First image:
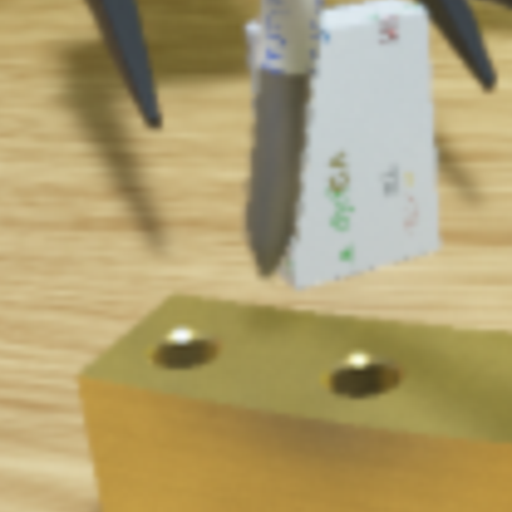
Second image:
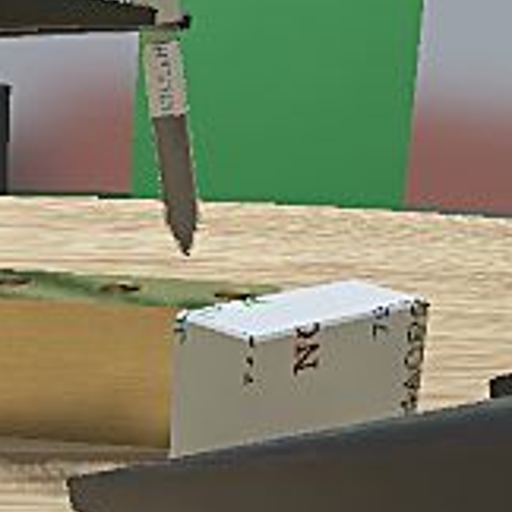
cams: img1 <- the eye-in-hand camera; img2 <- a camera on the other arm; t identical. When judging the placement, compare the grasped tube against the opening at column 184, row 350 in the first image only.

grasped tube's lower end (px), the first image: x=265, y=280
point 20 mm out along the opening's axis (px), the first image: x=168, y=227
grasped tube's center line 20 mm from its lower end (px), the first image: x=277, y=153
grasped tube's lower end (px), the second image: x=186, y=254
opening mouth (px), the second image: x=234, y=294
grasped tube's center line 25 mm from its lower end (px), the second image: x=173, y=149
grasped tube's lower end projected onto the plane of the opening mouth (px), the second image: x=184, y=296
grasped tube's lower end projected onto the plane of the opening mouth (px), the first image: x=271, y=341
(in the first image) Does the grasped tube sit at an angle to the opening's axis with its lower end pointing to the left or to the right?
left
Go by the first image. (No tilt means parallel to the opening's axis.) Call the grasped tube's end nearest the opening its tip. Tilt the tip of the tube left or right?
Right
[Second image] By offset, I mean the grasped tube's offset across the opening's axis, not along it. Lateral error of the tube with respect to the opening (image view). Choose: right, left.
Left
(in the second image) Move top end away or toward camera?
away
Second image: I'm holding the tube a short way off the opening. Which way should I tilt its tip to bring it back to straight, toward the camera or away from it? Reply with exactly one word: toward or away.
toward
